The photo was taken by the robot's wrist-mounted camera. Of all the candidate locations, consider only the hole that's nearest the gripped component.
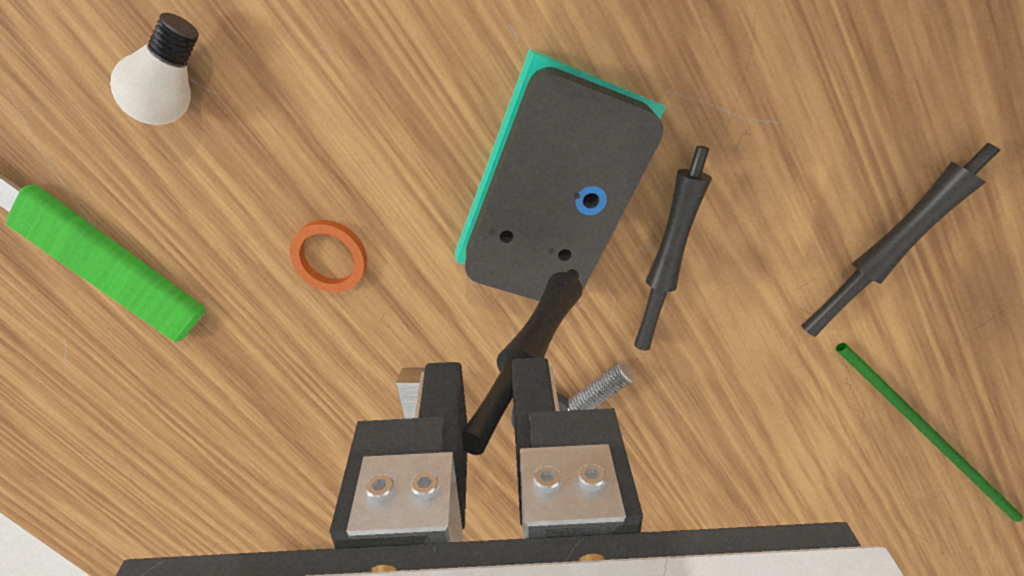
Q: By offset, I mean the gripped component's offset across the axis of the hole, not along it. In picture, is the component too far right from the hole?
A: Yes
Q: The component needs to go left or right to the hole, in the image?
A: Left
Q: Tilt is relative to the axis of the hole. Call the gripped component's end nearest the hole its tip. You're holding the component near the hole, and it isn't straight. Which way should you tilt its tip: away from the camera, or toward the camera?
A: toward
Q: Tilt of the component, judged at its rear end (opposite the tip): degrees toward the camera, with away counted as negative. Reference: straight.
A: 8°
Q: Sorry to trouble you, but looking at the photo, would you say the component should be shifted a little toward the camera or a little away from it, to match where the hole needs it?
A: away
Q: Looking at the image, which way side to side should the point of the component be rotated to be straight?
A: Left
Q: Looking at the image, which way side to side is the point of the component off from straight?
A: Right
